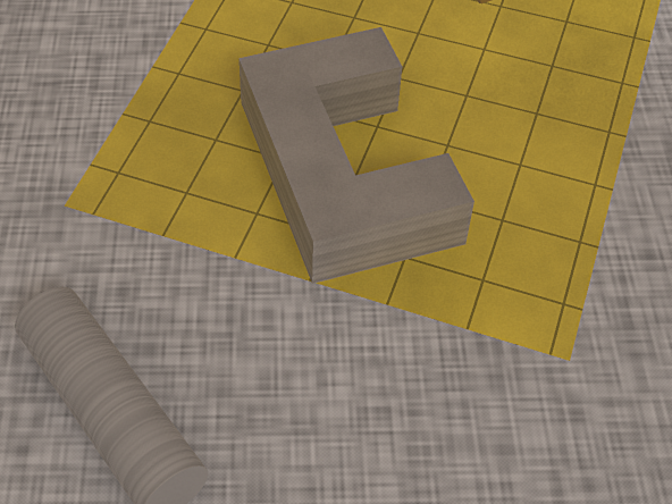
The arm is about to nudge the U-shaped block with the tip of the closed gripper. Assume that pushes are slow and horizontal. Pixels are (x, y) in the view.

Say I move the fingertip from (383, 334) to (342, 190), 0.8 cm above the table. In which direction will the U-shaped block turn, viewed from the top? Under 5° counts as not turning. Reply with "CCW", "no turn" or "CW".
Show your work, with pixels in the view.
In the view, it goes mostly up.
The center of mass is at (336, 151). Projected to the push's height, it's at (335, 161).
The push's line passes through the center of mass.
Pushing up, through the center of mass, slides it with almost no turn.
Answer: no turn
